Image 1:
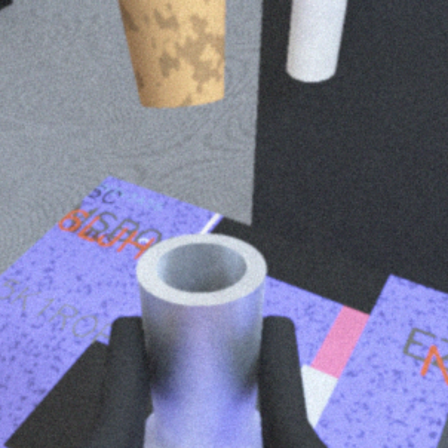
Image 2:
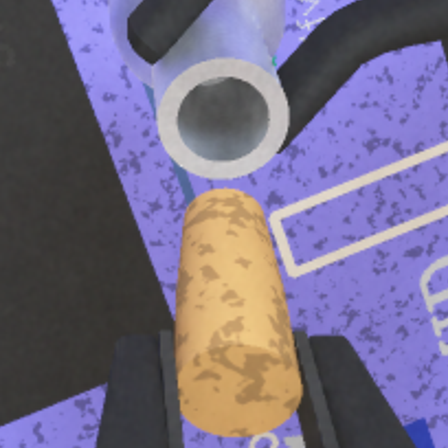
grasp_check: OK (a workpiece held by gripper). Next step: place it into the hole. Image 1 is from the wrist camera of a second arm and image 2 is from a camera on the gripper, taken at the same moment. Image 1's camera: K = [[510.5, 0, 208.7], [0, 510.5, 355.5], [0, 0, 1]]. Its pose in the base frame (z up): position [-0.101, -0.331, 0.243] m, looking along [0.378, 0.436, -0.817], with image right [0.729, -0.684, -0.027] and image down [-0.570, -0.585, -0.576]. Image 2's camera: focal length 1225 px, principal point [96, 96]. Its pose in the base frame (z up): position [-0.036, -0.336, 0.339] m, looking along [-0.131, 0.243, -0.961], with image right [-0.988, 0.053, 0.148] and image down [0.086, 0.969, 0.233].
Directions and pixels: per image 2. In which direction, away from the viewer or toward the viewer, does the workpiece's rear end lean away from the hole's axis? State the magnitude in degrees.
away, 9 degrees
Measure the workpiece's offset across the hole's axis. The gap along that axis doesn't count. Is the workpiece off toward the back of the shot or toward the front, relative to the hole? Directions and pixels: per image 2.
Toward the back
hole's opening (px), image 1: [201, 266]
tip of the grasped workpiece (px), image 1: [182, 100]
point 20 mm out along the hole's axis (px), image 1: [197, 94]
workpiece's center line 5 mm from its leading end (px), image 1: [176, 46]
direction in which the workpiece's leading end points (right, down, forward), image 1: [0.08, 0.82, 0.56]
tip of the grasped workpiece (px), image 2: [223, 221]
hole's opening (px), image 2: [223, 119]
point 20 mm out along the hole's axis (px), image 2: [240, 192]
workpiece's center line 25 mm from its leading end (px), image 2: [237, 382]
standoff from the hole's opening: 18.3 mm
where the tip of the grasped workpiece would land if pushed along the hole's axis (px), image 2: [209, 152]
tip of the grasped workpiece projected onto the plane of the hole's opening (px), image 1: [188, 248]
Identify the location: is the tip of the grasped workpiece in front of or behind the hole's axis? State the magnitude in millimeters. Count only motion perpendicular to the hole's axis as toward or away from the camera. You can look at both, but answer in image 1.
behind, 4.4 mm
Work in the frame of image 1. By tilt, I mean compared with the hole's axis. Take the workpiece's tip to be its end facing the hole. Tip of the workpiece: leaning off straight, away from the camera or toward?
Toward
